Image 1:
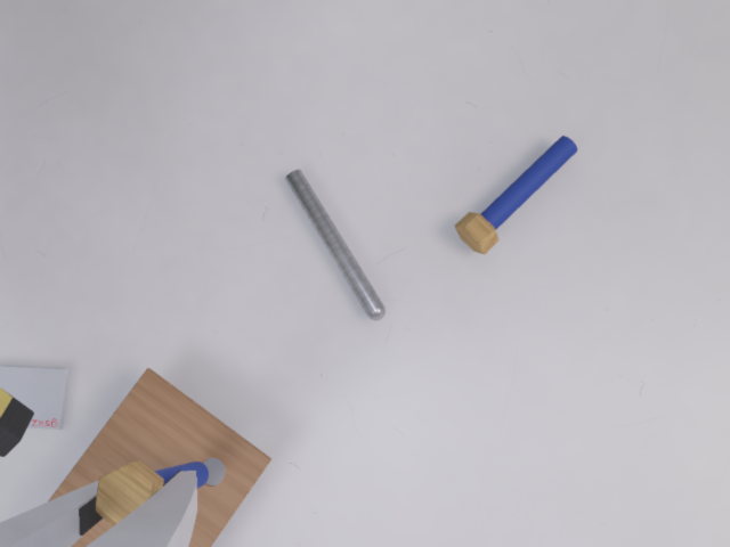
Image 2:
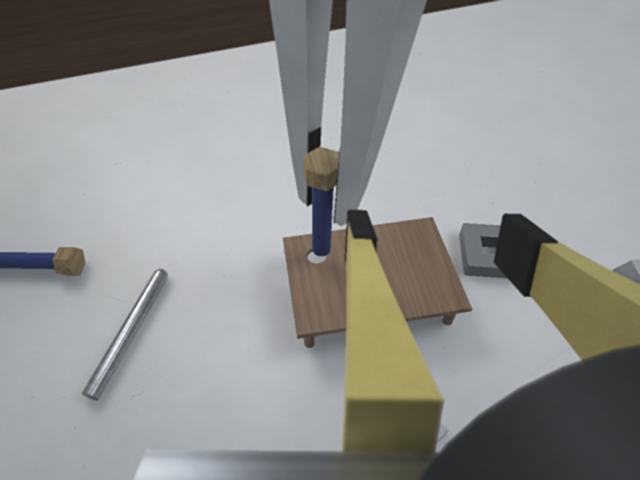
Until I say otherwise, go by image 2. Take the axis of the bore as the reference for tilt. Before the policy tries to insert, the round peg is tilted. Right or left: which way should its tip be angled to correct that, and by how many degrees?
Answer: Right, 2 degrees

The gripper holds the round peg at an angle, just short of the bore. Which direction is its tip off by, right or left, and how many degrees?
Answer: Left, 2 degrees

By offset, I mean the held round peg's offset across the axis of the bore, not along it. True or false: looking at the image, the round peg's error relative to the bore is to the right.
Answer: True

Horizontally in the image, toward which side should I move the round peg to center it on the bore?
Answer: The left.

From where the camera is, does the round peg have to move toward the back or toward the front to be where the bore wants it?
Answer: back
